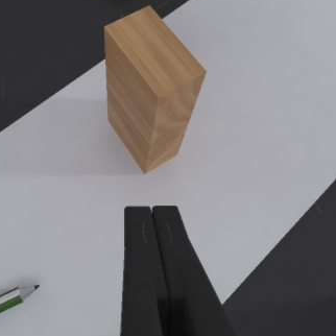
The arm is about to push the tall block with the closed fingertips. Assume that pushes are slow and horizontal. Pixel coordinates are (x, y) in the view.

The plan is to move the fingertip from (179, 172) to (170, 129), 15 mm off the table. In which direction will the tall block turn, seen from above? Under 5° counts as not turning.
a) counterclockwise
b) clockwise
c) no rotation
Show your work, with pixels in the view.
In the view, it goes mostly up.
The center of mass is at (146, 101). Projected to the push's height, it's at (142, 129).
The push's line passes right of the center of mass.
Pushing up, right of the center of mass, turns it counterclockwise.
Answer: a
